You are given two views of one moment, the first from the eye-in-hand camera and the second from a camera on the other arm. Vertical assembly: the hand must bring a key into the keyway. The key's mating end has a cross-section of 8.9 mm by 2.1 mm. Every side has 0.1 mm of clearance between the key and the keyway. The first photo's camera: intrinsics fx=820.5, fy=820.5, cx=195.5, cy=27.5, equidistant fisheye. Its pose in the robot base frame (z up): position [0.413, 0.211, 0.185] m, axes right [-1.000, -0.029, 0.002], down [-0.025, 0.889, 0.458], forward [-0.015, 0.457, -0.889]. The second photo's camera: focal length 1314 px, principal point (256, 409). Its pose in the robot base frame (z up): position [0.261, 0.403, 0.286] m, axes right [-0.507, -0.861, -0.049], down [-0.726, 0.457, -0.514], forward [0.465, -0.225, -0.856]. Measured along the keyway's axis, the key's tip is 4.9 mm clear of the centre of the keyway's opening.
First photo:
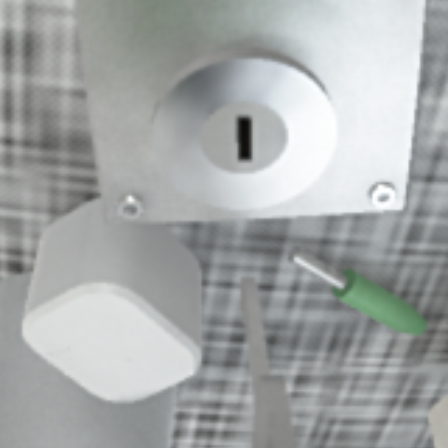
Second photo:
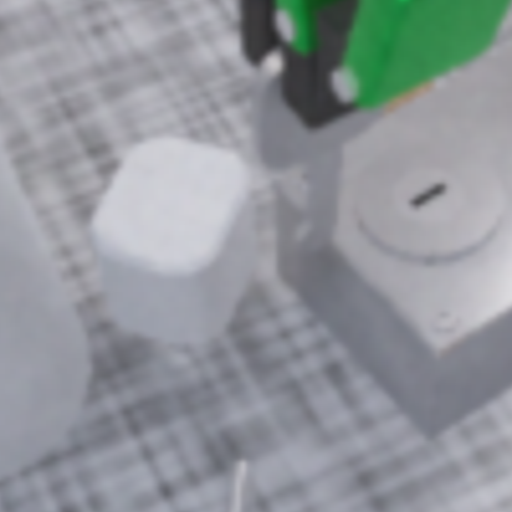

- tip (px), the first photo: (246, 284)
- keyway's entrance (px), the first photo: (244, 138)
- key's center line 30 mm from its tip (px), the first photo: (264, 410)
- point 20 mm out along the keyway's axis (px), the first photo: (251, 216)
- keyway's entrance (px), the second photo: (428, 195)
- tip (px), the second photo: (313, 247)
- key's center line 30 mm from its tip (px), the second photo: (320, 147)
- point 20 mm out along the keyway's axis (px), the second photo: (435, 128)
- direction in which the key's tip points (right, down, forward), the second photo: [0.00, 0.50, 0.87]
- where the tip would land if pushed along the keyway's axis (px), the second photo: (313, 262)
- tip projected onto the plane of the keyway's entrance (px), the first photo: (245, 265)
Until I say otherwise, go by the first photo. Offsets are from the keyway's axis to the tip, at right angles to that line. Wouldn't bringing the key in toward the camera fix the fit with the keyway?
Yes
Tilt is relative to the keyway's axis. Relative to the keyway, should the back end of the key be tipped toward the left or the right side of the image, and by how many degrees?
Toward the left side, 3 degrees
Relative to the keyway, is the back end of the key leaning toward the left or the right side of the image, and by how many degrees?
Toward the right side, 3 degrees
